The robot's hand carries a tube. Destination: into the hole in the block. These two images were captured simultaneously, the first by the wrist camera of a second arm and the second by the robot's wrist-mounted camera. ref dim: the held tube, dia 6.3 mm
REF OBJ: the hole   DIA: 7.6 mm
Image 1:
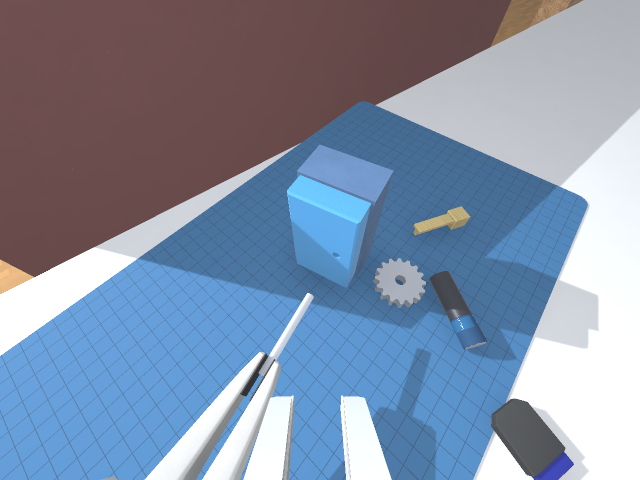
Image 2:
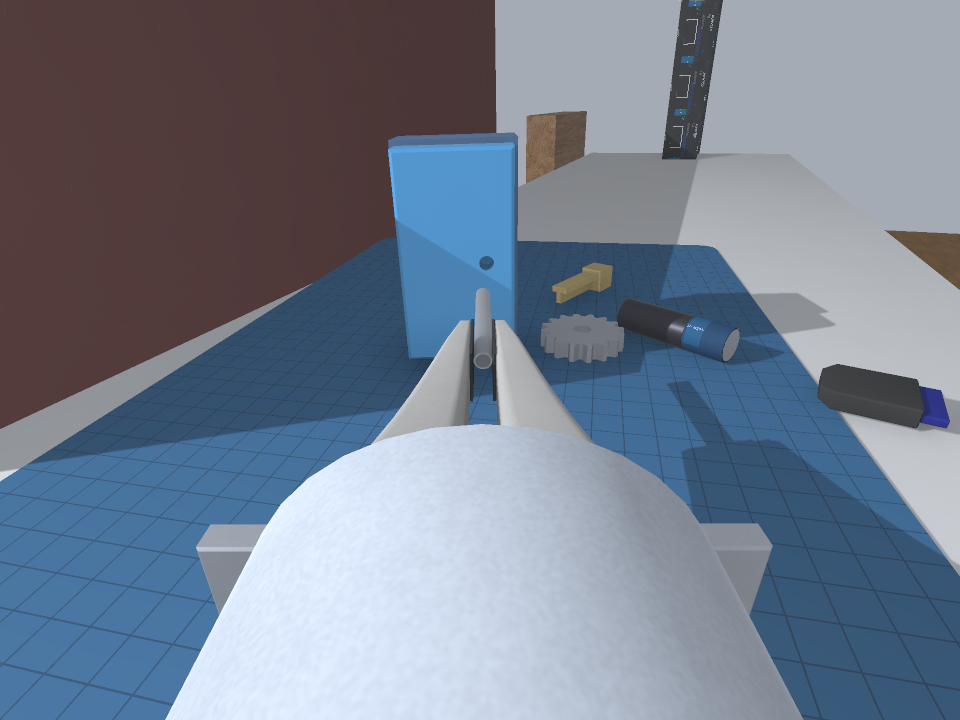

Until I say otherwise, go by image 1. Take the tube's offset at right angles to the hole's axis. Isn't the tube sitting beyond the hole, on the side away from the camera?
Yes
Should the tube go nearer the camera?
Yes
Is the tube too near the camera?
No
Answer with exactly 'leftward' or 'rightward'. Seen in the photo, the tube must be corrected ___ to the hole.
rightward
